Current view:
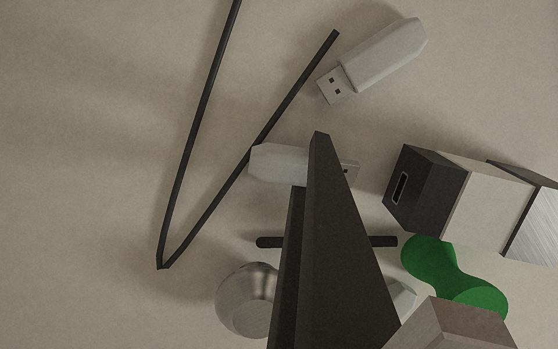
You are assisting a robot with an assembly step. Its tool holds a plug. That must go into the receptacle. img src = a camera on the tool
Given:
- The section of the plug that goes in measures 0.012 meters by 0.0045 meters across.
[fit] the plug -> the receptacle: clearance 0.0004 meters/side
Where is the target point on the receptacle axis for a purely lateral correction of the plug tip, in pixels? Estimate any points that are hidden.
[357, 178]
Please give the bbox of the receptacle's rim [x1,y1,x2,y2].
[392, 172, 407, 203]
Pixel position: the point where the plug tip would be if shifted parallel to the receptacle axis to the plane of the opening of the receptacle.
[395, 184]
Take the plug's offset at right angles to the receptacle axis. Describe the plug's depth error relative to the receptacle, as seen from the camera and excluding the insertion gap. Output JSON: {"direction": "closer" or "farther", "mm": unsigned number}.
{"direction": "farther", "mm": 4.4}
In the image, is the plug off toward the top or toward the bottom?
Top
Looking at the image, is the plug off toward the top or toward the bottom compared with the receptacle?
It's off toward the top of the image.
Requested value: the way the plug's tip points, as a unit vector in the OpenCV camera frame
[0.98, 0.14, 0.14]
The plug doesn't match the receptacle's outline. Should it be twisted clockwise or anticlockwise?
anticlockwise
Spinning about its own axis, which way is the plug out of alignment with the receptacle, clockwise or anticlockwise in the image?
It's out clockwise.
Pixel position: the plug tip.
[355, 174]
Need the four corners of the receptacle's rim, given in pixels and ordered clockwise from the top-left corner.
[402, 172], [407, 176], [396, 203], [392, 198]
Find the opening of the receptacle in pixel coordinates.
[399, 188]
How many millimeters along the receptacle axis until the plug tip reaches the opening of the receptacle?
19.3 mm
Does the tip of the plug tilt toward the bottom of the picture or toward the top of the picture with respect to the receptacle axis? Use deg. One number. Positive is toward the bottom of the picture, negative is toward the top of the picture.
-5
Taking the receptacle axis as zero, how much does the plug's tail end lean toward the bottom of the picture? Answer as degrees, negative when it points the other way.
+5
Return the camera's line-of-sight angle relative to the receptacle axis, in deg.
63°
